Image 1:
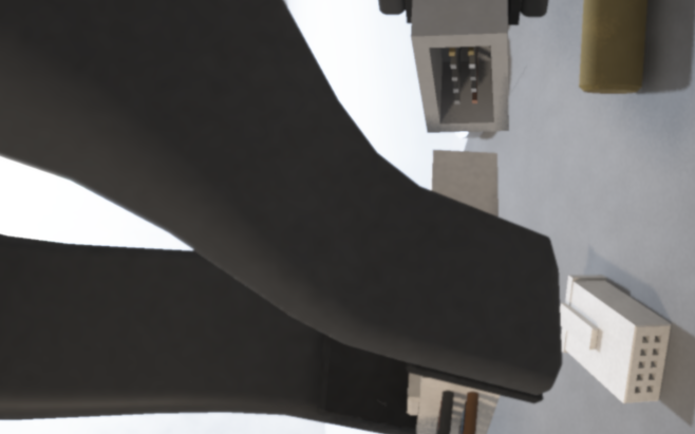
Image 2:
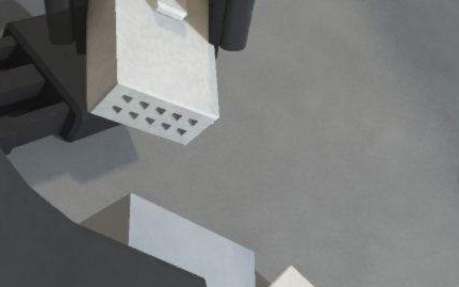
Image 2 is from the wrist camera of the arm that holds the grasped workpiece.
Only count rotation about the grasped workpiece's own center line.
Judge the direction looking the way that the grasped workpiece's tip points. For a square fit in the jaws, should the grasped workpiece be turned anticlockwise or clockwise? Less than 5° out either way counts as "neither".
Clockwise

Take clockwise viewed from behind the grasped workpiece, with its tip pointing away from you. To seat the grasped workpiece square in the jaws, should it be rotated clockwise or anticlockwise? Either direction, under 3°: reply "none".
Clockwise

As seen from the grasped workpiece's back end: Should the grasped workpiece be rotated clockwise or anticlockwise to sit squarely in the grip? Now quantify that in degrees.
Clockwise, 32°
